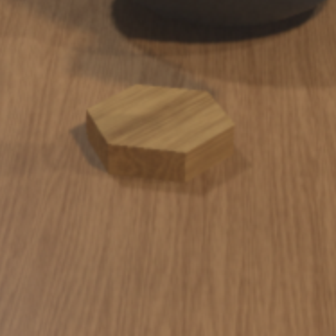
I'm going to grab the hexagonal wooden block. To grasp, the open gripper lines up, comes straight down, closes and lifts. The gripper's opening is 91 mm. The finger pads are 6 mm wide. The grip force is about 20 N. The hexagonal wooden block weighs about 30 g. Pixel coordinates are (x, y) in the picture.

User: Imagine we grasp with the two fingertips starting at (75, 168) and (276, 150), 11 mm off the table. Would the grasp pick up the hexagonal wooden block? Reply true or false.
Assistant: false
